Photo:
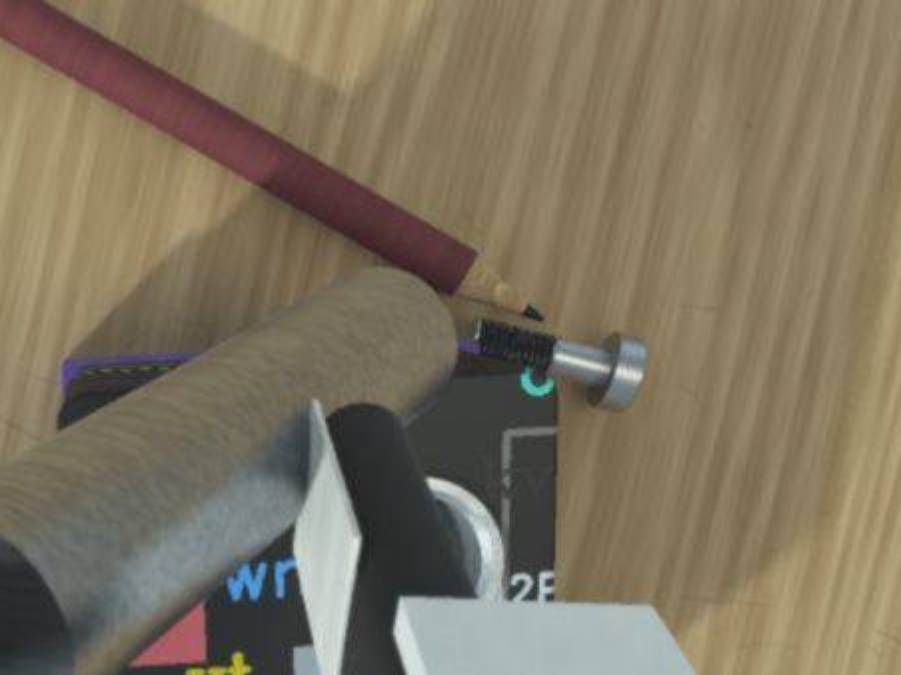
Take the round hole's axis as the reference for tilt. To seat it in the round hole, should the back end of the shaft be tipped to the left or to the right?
right

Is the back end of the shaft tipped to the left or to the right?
left

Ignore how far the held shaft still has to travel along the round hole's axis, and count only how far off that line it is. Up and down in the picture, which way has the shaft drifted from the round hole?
Up

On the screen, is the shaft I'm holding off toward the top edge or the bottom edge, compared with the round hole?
top

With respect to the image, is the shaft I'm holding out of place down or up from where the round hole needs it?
up

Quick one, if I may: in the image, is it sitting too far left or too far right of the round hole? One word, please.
left

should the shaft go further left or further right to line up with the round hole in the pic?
further right

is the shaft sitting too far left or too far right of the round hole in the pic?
too far left

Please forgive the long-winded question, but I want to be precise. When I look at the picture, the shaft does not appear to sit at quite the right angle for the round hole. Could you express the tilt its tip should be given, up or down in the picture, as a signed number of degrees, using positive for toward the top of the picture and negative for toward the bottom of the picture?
-10.9°

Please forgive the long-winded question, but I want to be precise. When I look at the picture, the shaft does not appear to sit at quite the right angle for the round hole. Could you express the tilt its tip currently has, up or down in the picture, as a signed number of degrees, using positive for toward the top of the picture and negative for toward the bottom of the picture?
+10.9°
